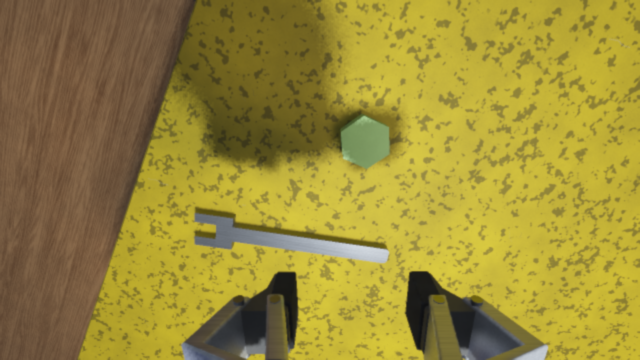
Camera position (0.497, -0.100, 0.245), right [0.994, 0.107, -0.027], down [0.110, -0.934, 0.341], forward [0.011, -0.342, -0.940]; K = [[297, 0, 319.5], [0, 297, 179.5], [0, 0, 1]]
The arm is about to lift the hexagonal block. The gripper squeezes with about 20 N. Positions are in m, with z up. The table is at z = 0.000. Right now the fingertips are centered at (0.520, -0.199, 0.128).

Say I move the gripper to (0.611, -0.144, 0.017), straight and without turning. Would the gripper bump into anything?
No.
